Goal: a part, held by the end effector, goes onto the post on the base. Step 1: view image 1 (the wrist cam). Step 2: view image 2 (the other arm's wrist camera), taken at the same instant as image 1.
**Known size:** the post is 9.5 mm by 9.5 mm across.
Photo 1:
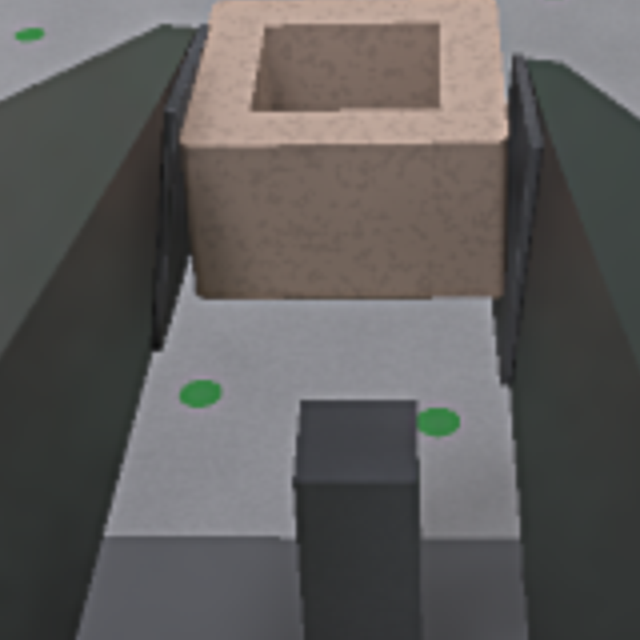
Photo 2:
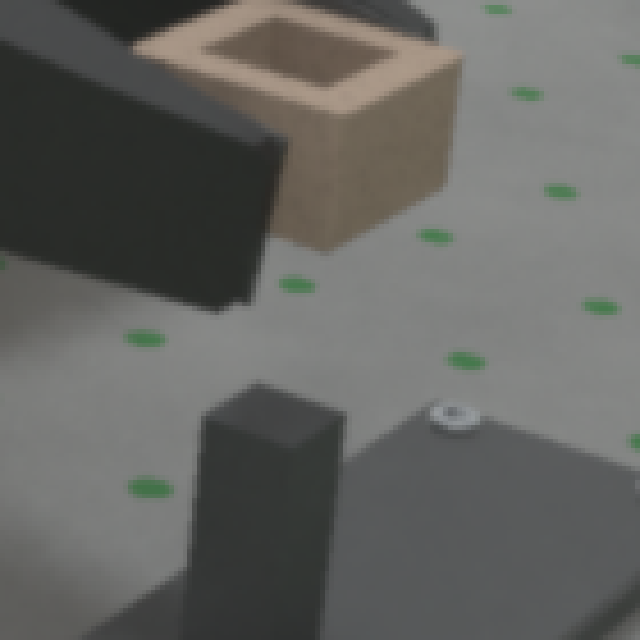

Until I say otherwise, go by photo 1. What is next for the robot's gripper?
It's lined up and straight, so push it straight on.
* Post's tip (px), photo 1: (356, 439)
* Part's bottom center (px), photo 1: (355, 214)
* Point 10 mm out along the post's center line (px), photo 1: (351, 336)
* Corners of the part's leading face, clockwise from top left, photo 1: (225, 141), (495, 138), (508, 301), (193, 303)
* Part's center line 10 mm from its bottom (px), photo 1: (349, 93)
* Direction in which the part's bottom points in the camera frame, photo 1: [0.05, 0.89, 0.46]
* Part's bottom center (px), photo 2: (285, 187)
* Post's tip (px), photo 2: (274, 414)
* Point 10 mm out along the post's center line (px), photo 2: (286, 311)
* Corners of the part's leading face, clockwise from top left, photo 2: (115, 186), (246, 123), (450, 187), (328, 256)
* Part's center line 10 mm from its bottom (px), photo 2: (297, 76)
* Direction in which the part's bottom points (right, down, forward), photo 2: [-0.10, 0.88, 0.46]
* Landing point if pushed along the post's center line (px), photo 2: (260, 413)
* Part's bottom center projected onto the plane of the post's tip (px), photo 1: (366, 448)
